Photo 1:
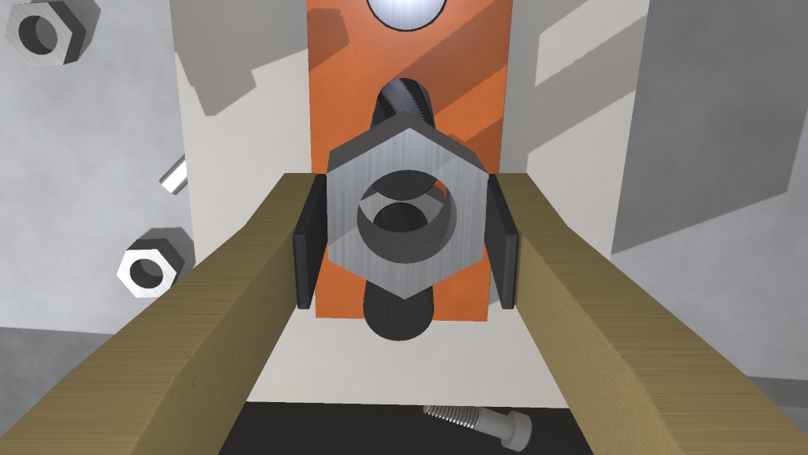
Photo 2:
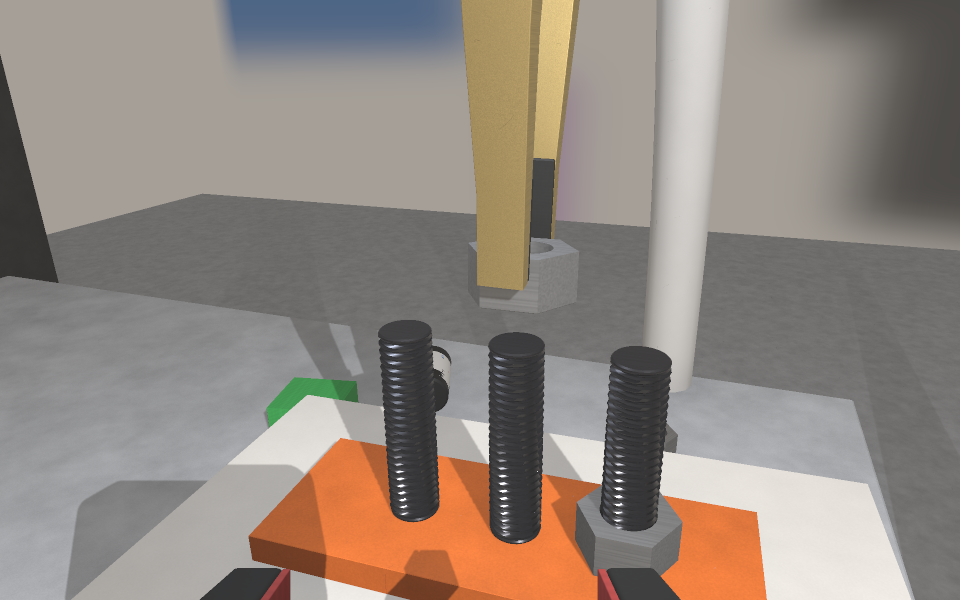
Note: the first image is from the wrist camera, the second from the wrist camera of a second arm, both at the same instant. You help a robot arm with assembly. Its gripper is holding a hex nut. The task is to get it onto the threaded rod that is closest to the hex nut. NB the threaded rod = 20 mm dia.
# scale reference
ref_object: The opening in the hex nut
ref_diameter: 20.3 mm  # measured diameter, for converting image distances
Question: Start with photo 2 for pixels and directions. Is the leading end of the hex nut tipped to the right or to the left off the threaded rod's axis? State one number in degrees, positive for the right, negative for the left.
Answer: -1.0
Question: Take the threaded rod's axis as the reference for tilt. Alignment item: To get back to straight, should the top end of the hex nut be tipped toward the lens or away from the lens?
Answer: The top end should be tipped 3.8° toward the lens.
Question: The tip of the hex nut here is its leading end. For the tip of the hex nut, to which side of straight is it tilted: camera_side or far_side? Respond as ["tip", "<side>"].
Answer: ["tip", "camera_side"]
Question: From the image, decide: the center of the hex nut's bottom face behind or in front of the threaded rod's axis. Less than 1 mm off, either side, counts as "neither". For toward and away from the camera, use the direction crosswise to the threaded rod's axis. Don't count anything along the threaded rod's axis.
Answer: neither
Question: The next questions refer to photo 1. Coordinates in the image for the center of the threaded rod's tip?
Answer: [402, 164]
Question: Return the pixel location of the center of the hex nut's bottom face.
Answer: [401, 191]
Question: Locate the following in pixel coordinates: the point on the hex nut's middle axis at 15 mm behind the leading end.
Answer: [406, 214]
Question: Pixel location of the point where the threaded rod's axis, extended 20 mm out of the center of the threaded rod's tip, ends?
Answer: [401, 190]
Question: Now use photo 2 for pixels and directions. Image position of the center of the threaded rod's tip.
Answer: [516, 342]
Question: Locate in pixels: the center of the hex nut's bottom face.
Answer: [520, 297]
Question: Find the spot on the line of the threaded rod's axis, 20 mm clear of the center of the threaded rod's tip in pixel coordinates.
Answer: [517, 287]
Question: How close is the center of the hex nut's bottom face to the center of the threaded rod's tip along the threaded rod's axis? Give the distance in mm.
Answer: 16.6 mm
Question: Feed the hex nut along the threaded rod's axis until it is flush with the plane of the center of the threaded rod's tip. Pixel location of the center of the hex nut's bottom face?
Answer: [520, 343]
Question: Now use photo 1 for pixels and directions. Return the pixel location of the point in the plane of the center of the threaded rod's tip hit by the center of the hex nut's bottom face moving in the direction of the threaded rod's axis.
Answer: [402, 169]
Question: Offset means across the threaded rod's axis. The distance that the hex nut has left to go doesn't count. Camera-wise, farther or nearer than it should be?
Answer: Farther
